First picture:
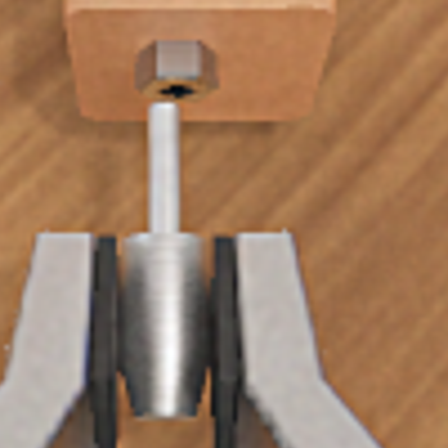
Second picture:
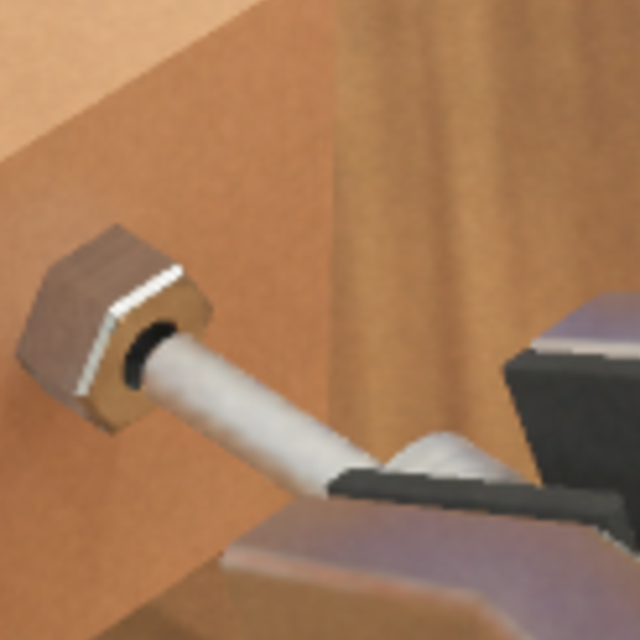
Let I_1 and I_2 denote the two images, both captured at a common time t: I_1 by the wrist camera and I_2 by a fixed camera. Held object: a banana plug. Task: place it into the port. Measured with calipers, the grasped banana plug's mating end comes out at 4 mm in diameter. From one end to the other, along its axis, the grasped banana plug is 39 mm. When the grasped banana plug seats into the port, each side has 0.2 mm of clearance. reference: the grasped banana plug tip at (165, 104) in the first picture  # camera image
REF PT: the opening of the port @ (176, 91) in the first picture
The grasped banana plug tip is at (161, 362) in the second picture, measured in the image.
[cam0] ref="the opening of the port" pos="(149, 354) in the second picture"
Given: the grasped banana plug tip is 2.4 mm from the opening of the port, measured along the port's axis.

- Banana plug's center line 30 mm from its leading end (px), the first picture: (165, 342)
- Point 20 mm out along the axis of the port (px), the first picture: (177, 244)
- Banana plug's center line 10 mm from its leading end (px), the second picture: (295, 451)
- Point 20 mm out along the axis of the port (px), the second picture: (419, 533)
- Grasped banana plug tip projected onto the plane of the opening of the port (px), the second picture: (129, 340)
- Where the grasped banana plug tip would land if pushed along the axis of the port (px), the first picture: (165, 86)

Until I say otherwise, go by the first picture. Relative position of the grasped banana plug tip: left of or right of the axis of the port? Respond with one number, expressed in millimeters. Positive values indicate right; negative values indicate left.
-1

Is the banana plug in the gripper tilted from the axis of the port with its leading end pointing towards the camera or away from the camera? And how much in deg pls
0°

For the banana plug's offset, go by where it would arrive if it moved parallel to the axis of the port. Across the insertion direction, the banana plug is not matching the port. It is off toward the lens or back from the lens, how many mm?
Toward the lens, 2 mm.

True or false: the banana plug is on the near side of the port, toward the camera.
True
